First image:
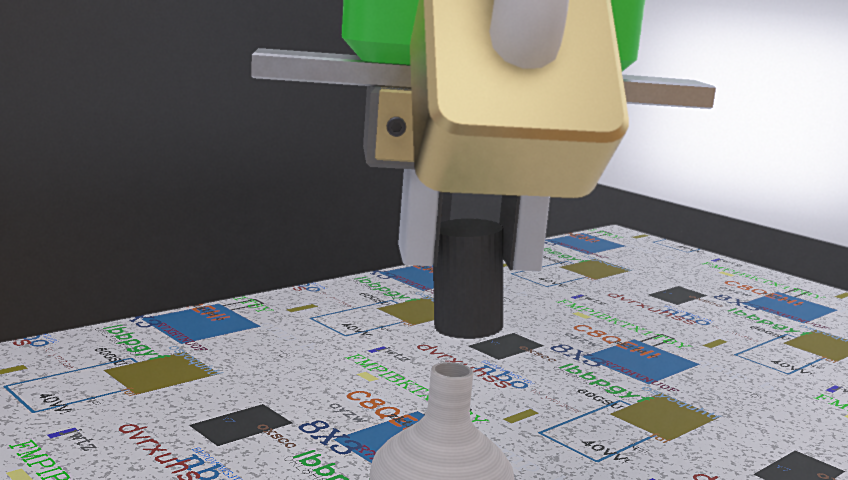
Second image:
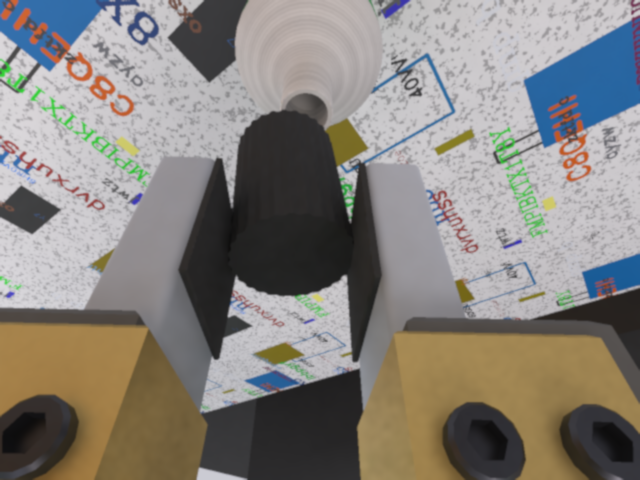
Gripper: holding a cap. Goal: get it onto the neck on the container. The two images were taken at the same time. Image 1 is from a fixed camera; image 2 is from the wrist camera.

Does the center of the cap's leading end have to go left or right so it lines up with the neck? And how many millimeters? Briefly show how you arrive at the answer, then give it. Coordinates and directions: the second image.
Leading end at x=285, y=154, neck at x=306, y=114
Gap along the axis ≈ 12.0 mm
Pushed straight on, it lands at x=289, y=123
Its miss has a component of 16.3 px left
Scale that way ≈ 4.55 px/mm
Offset = 16.3 / 4.55 = 3.6 mm
Final answer: Right, 3.6 mm

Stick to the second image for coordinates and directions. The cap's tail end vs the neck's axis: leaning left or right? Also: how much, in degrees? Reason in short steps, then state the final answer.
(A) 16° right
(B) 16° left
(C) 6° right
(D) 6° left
Leading end at x=285, y=154
20 mm back along its center line: x=290, y=223
If it were straight, that would be at x=277, y=223
The difference has a component of 12.8 px right
At about 6.21 px/mm, that's 12.8 / 6.21 = 2.1 mm
Its tail end leans asin(2.1 / 20) = 6° that way, so its leading end points left
Final answer: C

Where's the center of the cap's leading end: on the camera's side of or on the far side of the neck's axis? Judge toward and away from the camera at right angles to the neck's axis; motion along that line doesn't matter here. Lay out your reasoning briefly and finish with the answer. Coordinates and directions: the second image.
The second image: leading end at x=285, y=154, neck at x=306, y=114
The first image: leading end at x=468, y=326, neck at x=452, y=370
Let g be the gap along the axis, d the offset away from the second image's camera, and s the offset to the right in the second image
s ≈ -3.6 mm
In the second image it looks 7.7 mm out along the axis: 0.46 g + 0.89 d + 0.04 s = 7.7
In the first image it looks 12.2 mm out along the axis: 0.92 g + 0.39 d - 0.03 s = 12.2
Solving: g = 12.0 mm, d = 2.6 mm
Final answer: Far side
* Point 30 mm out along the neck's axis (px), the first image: x=462, y=264
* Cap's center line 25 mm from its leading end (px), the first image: x=467, y=237
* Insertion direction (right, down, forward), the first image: [-0.08, 0.96, 0.27]
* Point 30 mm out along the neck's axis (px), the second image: x=301, y=205
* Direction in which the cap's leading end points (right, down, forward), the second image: [-0.10, -0.72, 0.68]
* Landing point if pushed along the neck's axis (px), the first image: x=464, y=367
